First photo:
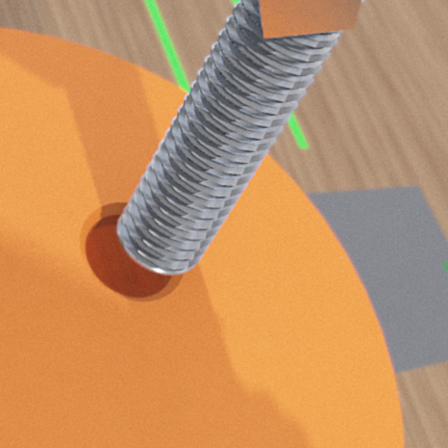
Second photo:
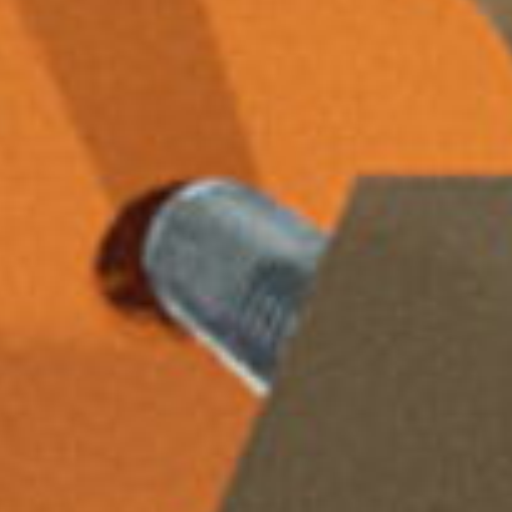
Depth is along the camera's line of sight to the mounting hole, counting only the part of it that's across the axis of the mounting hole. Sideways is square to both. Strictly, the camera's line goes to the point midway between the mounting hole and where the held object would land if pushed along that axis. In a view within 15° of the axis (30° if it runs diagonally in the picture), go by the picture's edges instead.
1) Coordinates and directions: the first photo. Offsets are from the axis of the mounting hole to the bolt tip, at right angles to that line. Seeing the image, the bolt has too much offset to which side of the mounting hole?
The right
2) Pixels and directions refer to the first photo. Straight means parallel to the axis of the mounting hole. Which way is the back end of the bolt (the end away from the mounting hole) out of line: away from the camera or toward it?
Away from the camera
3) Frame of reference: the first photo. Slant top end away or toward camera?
toward
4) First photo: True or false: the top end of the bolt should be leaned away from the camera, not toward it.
False
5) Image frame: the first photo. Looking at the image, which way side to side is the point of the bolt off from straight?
Right
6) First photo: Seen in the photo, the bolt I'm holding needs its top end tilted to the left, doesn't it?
No
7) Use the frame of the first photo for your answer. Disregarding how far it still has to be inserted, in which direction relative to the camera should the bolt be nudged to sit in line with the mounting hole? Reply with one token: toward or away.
toward
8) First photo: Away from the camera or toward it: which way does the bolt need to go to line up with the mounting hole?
toward
